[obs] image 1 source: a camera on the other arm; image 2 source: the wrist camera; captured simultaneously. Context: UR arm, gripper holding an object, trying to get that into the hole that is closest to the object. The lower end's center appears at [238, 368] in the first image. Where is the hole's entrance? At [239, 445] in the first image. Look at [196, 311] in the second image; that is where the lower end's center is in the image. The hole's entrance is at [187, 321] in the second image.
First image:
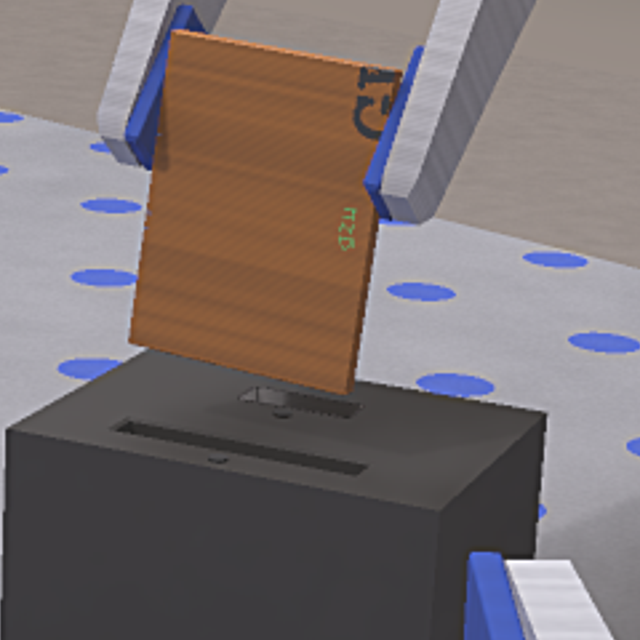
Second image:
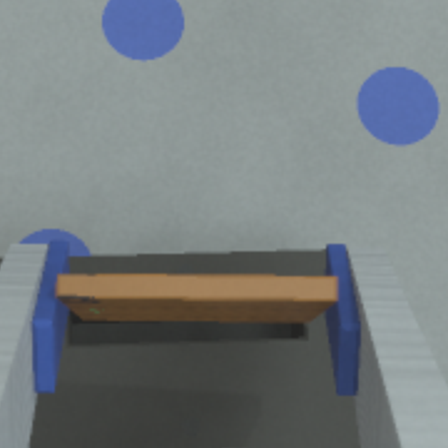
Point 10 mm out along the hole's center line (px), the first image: [244, 349]
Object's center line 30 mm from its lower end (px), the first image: [282, 69]
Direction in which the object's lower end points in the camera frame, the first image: [-0.14, 0.97, 0.18]
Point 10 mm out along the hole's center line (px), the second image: [191, 304]
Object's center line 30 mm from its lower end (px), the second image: [197, 288]
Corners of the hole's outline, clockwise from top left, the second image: [68, 304], [302, 298], [305, 337], [68, 344]
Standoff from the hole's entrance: 8 mm
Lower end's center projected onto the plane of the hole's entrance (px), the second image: [193, 324]
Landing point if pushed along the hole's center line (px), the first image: [234, 443]
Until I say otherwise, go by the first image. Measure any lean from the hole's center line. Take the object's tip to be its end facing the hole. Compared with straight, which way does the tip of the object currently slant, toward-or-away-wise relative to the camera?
Toward the camera
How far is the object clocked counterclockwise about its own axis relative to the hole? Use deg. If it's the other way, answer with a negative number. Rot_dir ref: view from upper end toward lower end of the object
-3
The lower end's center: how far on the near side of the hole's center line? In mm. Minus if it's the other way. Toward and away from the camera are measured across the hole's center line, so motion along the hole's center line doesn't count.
-1
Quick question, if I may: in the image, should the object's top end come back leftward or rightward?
It should come back 5° leftward.
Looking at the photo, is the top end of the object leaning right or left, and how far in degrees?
Right, 5°
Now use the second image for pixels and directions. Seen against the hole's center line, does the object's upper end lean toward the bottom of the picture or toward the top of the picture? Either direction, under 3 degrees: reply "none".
Down
